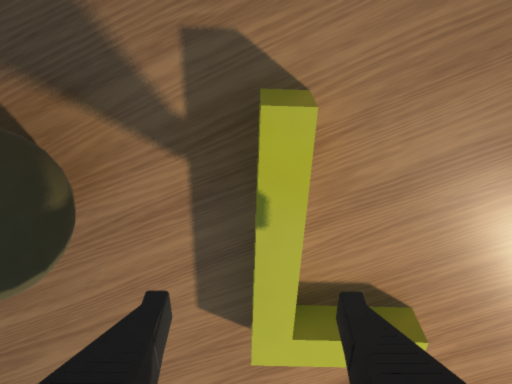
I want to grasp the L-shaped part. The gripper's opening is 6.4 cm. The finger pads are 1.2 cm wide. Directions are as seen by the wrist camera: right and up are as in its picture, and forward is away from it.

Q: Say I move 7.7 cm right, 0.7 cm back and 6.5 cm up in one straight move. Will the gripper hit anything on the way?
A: No

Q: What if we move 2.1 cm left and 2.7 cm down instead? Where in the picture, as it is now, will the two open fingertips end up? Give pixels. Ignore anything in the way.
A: [116, 373] and [283, 374]
